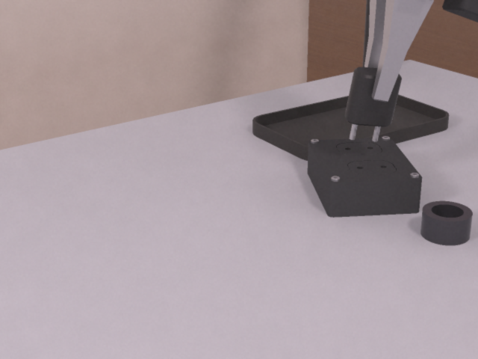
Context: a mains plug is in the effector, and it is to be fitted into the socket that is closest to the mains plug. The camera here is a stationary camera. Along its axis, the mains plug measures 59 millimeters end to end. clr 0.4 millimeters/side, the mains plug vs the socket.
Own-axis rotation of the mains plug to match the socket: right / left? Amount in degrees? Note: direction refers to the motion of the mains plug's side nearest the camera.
right, 0.3°

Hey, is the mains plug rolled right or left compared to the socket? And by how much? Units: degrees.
left, 0.3°

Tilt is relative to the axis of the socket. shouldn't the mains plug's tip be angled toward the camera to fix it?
yes

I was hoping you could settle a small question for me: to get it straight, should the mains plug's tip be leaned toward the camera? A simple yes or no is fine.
Yes

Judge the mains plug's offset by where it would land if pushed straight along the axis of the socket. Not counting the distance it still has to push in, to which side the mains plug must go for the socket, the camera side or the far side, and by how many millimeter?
To the camera side, 10 mm.

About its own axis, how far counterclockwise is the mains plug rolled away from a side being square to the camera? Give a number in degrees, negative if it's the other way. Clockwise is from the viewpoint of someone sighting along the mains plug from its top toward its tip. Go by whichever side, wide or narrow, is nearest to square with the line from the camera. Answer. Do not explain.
18.1

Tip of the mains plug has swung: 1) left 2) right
1
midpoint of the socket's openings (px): [371, 167]
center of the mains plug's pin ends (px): [363, 140]
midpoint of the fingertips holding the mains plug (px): [373, 95]
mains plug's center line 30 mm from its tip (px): [370, 106]
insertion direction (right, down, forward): [0.00, 0.92, 0.39]
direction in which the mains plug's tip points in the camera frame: [-0.13, 0.87, 0.48]
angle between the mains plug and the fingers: 11.6°
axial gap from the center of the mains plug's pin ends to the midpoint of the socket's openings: 19 mm
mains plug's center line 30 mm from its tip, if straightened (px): [365, 104]
